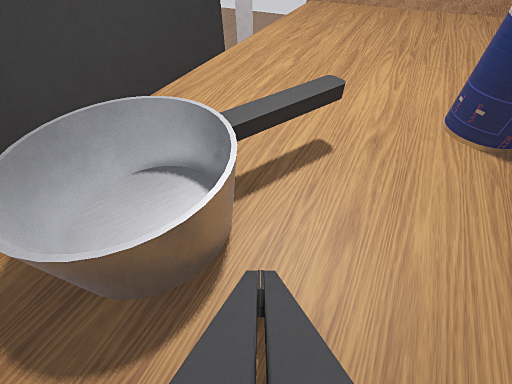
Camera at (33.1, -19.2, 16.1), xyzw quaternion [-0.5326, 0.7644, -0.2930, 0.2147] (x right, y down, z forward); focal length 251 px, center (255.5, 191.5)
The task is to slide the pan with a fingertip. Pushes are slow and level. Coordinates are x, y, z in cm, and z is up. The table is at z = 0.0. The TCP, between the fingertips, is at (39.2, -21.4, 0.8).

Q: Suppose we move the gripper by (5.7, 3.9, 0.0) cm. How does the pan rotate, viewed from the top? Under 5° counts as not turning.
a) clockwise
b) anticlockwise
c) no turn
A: c

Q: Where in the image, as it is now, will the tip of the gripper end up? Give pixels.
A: (183, 228)

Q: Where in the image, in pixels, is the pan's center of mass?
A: (152, 193)

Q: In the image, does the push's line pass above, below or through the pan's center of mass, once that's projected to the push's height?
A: Through it

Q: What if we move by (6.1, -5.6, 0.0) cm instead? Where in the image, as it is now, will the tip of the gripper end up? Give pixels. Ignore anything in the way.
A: (298, 191)

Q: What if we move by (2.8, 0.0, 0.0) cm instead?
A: (246, 244)
